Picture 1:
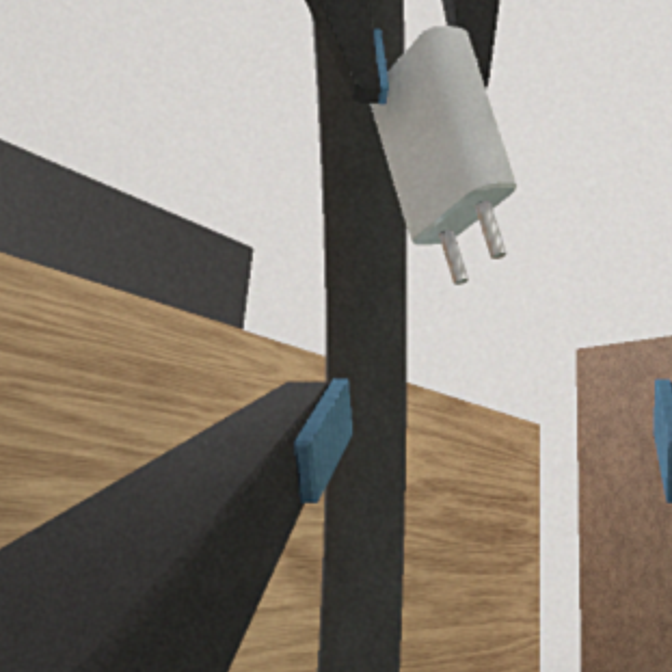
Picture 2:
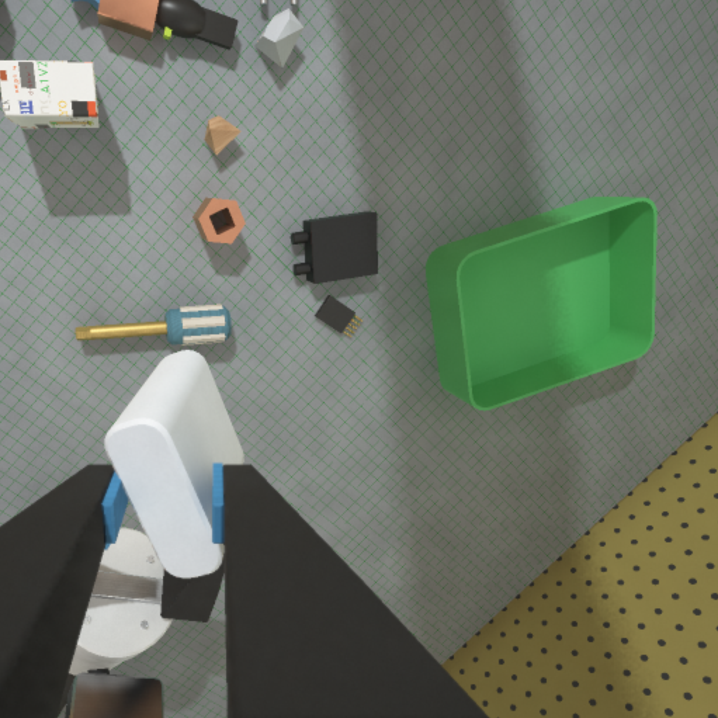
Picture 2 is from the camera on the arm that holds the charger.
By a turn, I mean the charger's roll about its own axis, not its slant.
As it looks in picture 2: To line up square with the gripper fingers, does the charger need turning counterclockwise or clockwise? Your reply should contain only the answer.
Clockwise
